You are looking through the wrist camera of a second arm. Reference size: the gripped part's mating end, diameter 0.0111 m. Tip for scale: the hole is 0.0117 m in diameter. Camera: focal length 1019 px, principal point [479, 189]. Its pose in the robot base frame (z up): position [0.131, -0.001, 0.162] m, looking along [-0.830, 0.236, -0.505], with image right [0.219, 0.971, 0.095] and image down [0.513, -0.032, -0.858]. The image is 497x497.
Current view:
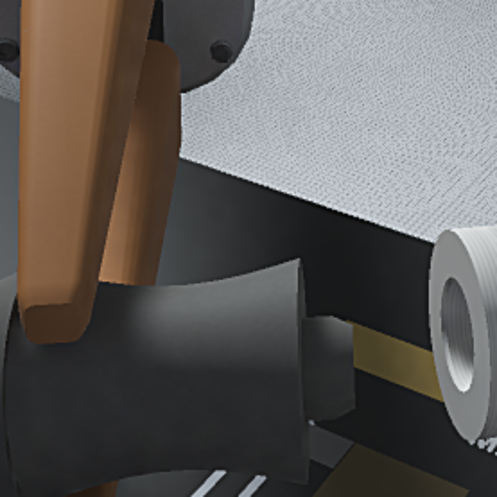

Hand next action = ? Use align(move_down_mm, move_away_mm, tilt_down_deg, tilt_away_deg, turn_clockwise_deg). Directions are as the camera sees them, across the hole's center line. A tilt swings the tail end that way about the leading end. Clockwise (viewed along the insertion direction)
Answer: align(-2.1, -2.9, 4, -10, 0)
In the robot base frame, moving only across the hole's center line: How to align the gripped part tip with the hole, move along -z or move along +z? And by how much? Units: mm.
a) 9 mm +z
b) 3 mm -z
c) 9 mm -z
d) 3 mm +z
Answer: d
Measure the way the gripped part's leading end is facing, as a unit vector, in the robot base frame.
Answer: [0.09, 0.99, 0.06]
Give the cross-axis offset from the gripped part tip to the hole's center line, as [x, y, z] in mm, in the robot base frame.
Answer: [0.9, 0.1, 3.5]
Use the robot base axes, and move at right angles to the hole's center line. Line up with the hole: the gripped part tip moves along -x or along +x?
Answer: +x
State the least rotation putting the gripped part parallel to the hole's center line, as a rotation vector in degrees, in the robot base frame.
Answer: [-3, 0, 10]
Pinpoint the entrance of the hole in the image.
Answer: [456, 334]
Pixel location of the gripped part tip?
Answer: [353, 366]
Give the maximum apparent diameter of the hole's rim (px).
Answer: 106 px
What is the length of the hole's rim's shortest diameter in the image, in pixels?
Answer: 28 px
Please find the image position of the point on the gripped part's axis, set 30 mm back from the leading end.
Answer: [67, 383]
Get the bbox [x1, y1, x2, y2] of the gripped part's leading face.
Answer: [352, 325, 355, 407]
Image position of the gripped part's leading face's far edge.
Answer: [353, 366]
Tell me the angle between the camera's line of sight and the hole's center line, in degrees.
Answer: 74.4°
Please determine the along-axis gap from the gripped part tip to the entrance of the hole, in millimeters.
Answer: 11 mm
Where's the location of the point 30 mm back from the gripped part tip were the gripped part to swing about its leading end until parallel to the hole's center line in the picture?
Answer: [59, 403]
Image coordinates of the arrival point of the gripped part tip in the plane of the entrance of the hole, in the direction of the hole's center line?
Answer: [451, 353]
